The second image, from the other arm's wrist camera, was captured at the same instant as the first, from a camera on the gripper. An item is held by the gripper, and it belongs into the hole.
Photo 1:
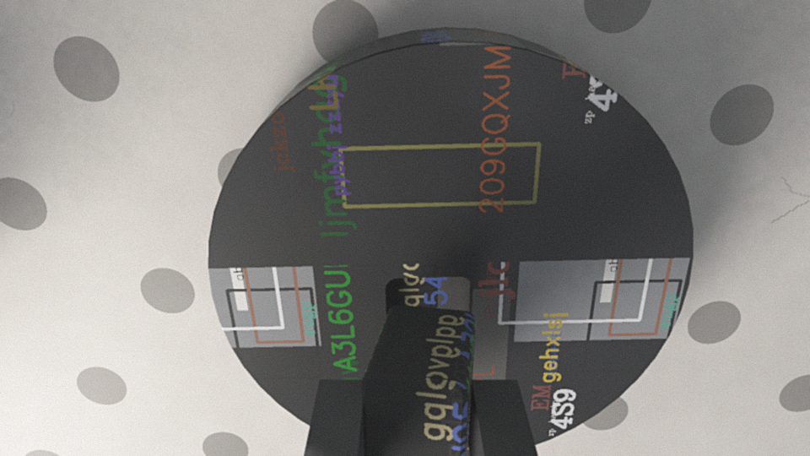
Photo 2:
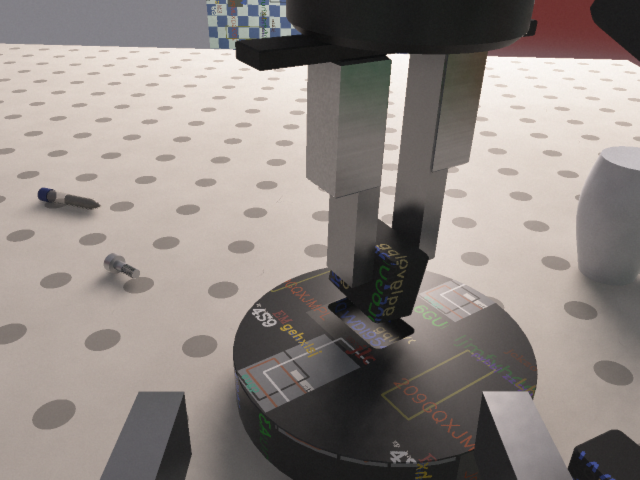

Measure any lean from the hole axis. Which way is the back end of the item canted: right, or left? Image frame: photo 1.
It's canted left.
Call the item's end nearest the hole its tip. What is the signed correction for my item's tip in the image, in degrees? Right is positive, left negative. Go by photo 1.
-10°
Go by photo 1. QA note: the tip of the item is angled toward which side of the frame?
Right
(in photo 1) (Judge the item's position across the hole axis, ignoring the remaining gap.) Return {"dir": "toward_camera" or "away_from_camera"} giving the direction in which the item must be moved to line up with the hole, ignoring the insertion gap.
{"dir": "toward_camera"}
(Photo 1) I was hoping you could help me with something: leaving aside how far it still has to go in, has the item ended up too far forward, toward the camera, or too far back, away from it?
back
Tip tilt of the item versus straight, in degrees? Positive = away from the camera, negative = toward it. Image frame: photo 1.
+5°
